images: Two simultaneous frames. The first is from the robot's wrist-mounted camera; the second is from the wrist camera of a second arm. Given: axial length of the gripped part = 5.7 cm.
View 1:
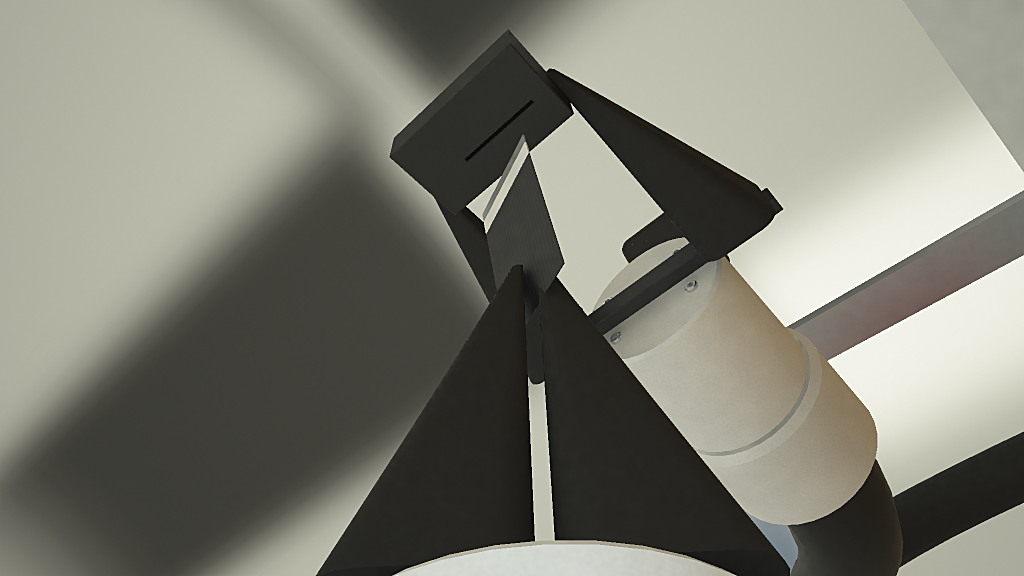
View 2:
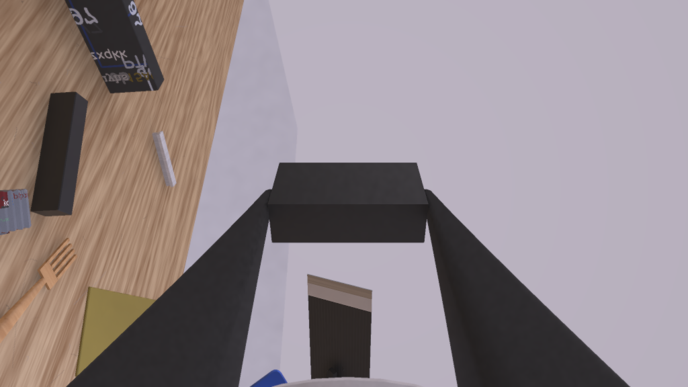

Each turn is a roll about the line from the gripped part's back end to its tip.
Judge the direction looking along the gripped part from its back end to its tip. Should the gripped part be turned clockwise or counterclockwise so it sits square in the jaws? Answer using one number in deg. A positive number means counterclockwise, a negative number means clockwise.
29
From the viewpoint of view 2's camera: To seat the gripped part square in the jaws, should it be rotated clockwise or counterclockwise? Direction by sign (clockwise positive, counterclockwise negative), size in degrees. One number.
29
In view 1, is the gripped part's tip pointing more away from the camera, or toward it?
away
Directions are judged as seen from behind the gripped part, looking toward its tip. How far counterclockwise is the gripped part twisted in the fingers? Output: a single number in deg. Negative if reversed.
-29
